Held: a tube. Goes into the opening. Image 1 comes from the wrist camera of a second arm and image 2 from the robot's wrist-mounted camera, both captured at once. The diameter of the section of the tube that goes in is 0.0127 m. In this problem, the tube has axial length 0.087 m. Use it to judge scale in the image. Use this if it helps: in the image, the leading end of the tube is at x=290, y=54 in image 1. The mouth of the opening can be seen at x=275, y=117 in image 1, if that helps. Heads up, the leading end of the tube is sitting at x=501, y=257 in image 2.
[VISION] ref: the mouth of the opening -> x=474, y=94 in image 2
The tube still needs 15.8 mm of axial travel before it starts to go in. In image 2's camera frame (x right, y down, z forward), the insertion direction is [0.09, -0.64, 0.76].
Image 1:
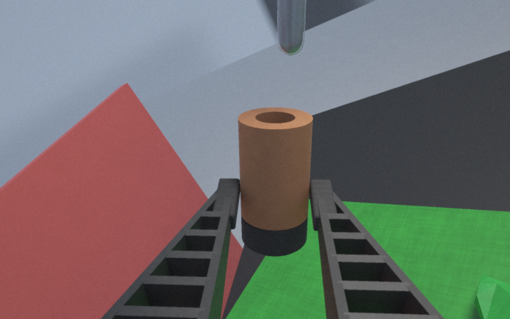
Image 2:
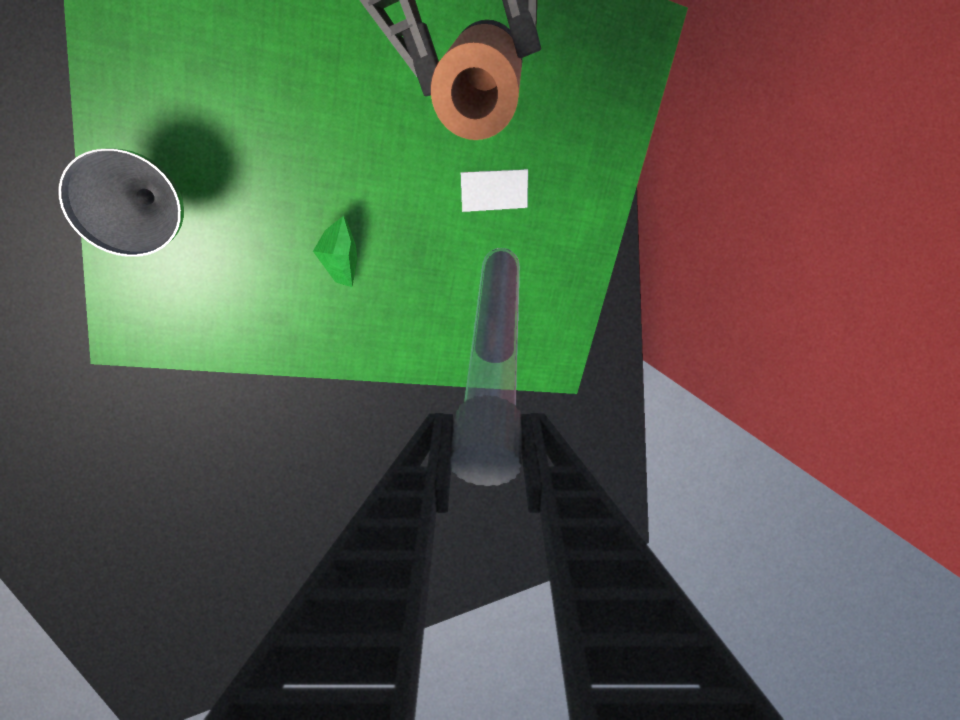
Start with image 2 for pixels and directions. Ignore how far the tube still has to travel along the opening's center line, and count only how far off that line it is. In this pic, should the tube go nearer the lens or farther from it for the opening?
Nearer
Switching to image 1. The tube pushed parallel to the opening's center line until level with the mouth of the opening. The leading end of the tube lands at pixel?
x=289, y=88
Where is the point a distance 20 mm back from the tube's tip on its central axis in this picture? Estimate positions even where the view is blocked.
x=291, y=9
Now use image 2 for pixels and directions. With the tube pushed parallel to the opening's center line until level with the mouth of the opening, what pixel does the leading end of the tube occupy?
x=504, y=236
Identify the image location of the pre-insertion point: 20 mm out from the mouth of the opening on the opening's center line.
x=467, y=111
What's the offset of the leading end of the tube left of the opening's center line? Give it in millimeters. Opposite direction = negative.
-19.0
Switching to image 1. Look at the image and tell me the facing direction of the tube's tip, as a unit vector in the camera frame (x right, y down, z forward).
[0.01, 0.94, 0.35]
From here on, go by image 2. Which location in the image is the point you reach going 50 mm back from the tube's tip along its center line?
x=494, y=353
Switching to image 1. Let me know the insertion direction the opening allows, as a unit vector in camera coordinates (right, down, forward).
[0.01, 0.92, 0.39]
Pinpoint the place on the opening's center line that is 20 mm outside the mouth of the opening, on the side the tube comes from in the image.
x=275, y=61
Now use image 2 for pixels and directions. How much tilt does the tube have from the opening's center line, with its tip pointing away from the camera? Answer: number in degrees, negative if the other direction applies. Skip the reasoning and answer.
-2
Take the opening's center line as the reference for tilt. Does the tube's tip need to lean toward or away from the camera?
It needs to lean away from the camera.
